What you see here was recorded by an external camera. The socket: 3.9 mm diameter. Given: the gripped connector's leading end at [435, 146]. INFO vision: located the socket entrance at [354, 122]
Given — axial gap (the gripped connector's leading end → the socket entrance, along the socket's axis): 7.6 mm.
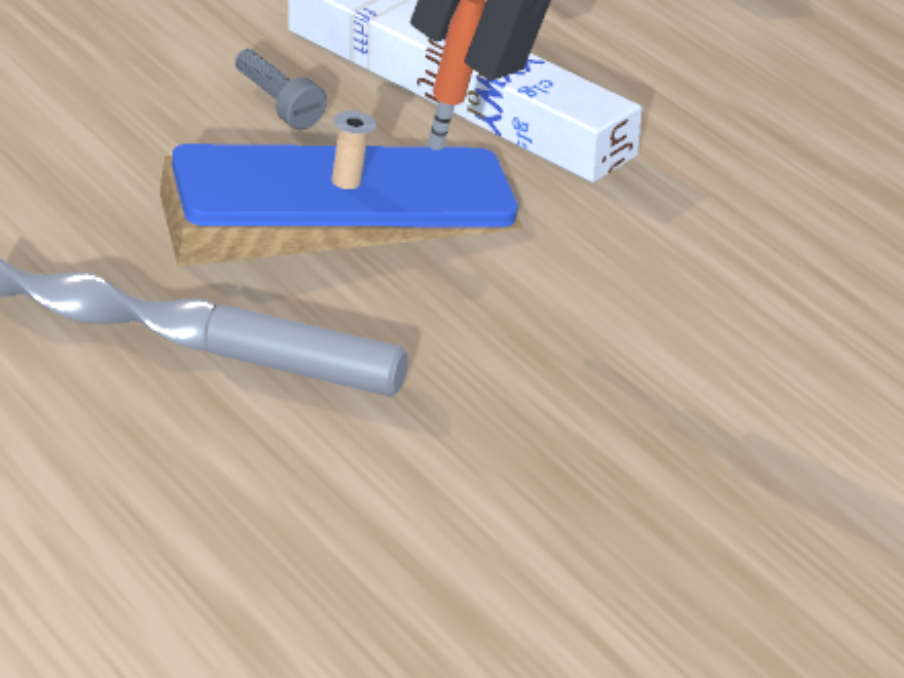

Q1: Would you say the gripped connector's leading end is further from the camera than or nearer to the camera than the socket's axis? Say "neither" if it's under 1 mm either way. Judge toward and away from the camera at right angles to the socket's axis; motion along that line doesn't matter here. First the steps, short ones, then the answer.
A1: Tip at [435, 146], socket at [354, 122]
Gap along the axis ≈ 7.6 mm
Pushed straight in, it lands at [429, 177]
Its miss has a component of 41.8 px nearer to the camera
Scale that way ≈ 2.4 px/mm
Offset = 41.8 / 2.4 = 17.4 mm
So: nearer

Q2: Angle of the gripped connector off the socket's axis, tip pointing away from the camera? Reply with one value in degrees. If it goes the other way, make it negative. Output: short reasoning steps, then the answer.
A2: If it were straight, the gripped connector would be seen about 60° from end-on
It's seen about 52° from end-on
Its rear end leans 60 - 52 = 8° nearer to the camera, so its tip points further from the camera
So: 8

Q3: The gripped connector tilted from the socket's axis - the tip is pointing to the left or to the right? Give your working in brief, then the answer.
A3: Tip at [435, 146]
30 mm back along its center line: [465, 31]
If it were straight, that would be at [457, 19]
The difference has a component of 9.9 px to the right
At about 4.97 px/mm, that's 9.9 / 4.97 = 2.0 mm
Its rear end leans asin(2.0 / 30) = 4° that way, so its tip points to the left
So: left

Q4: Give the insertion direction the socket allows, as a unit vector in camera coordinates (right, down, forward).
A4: [-0.15, 0.78, 0.61]

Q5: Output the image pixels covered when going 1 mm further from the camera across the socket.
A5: 2.3

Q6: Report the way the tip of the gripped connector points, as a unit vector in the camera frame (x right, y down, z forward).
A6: [-0.20, 0.68, 0.71]
